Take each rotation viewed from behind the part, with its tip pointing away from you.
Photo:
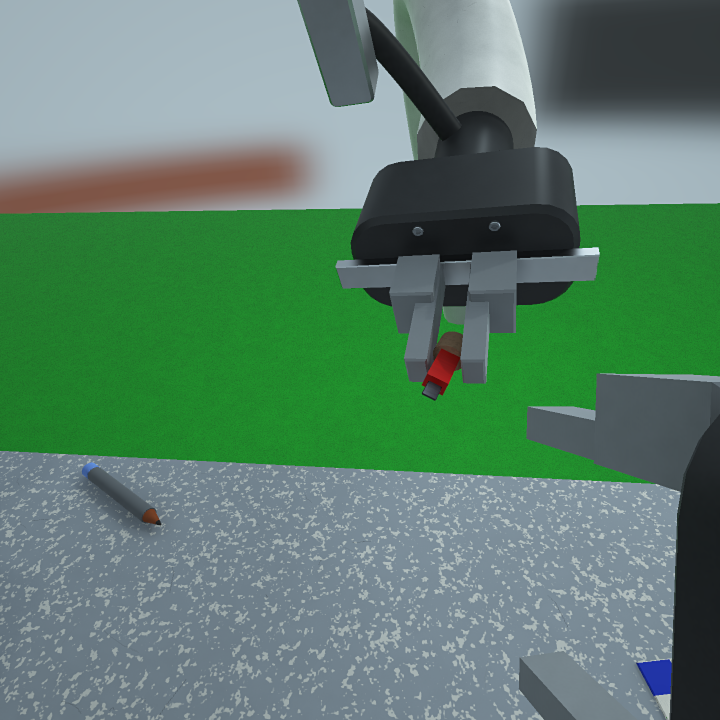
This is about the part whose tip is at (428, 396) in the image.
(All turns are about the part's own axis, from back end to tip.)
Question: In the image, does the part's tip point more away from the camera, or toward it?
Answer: toward
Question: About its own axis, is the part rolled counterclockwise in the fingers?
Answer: yes
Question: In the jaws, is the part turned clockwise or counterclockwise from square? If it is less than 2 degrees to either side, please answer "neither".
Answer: counterclockwise
